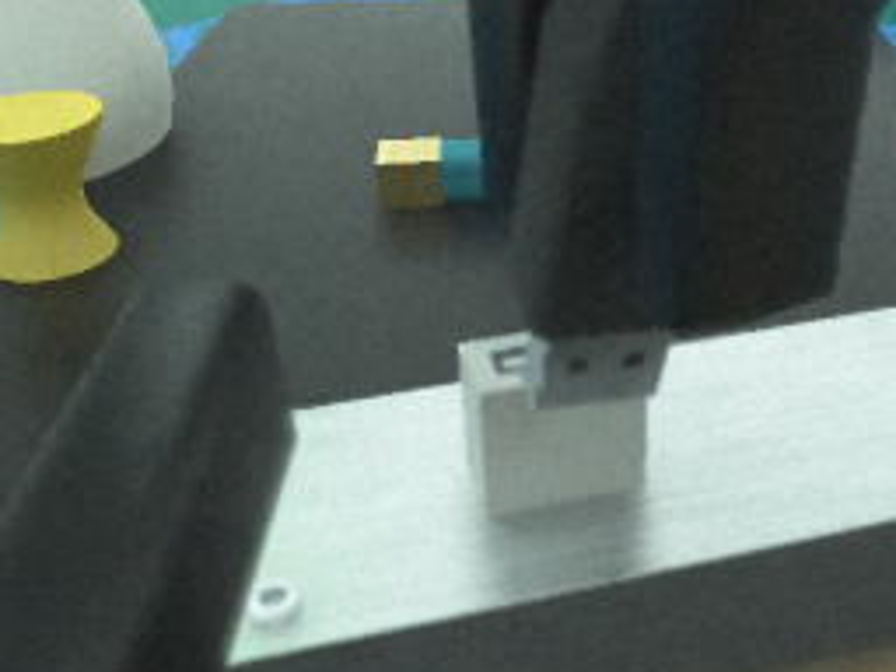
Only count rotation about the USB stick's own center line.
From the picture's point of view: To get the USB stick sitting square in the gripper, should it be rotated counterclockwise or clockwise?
Counterclockwise
